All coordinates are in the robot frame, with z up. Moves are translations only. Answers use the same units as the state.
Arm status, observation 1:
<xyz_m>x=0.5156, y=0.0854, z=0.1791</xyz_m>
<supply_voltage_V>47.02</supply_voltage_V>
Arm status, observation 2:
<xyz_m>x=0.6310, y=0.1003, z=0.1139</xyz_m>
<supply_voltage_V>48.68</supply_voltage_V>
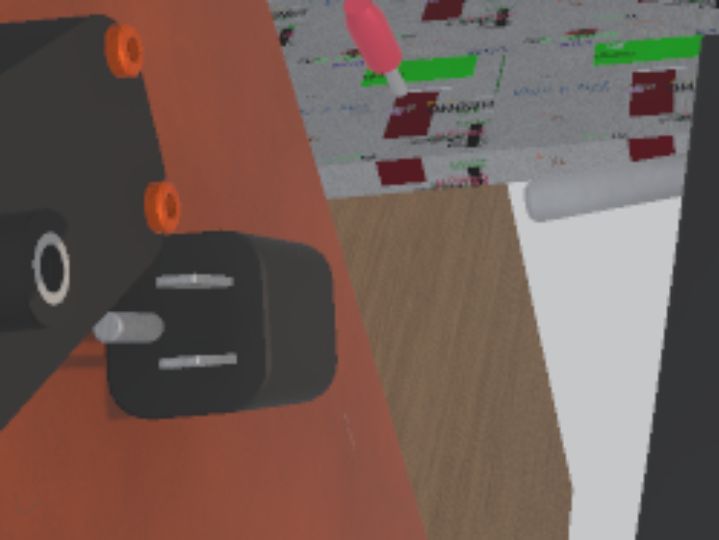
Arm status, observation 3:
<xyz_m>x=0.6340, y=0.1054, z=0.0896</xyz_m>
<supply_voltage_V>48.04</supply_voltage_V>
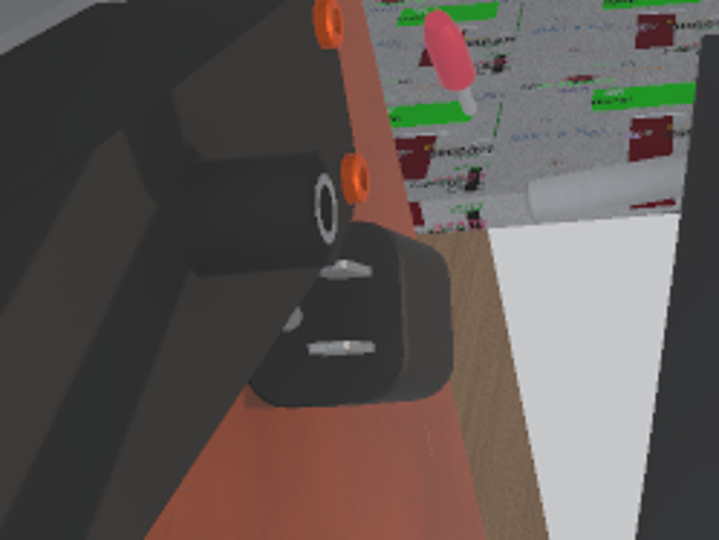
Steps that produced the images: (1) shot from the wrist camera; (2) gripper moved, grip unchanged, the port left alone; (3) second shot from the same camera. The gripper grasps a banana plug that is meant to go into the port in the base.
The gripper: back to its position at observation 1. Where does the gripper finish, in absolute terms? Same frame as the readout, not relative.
x=0.5156, y=0.0854, z=0.1791
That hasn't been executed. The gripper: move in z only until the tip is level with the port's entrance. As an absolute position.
x=0.6340, y=0.1054, z=0.0707
